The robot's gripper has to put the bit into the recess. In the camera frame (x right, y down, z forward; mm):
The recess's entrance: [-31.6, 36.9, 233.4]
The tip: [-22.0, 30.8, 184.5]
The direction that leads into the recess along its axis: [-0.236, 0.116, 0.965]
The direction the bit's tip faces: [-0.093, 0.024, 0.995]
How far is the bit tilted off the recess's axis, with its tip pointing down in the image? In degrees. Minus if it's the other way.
-5
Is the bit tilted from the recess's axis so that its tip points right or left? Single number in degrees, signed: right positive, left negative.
8
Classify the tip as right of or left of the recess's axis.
left
